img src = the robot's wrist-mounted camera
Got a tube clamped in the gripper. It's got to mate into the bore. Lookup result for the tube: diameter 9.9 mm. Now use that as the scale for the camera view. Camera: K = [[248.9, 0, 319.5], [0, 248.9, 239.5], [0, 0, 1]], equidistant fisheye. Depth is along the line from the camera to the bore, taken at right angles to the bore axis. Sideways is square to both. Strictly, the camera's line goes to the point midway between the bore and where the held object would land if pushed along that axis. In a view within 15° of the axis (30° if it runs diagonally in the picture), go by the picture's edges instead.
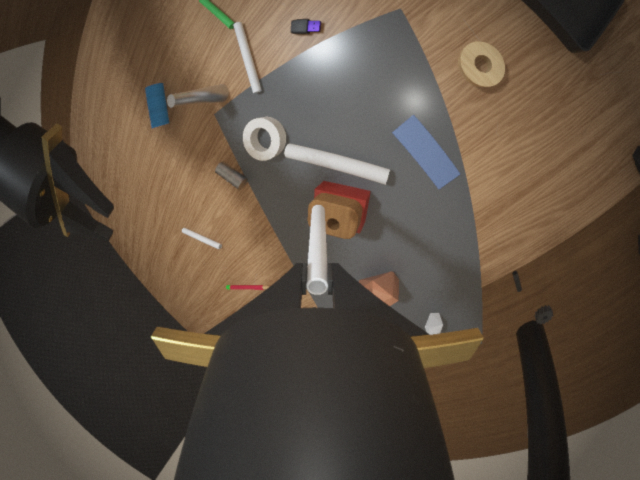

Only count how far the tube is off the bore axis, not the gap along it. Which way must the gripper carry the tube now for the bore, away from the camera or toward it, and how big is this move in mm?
Away from the camera, 30 mm.

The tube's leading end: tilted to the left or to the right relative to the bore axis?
Left

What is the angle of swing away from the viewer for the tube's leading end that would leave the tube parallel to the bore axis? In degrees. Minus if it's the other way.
-15

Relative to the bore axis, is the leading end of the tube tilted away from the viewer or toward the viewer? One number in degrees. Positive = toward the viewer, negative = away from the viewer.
-15
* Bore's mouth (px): (333, 224)
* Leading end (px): (318, 210)
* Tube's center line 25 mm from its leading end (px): (318, 224)
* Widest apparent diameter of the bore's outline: 13 px
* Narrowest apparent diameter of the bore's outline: 11 px
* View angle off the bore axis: 34 degrees
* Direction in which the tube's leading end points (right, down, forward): [0.00, -0.48, 0.88]
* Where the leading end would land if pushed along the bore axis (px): (334, 192)
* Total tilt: 21 degrees
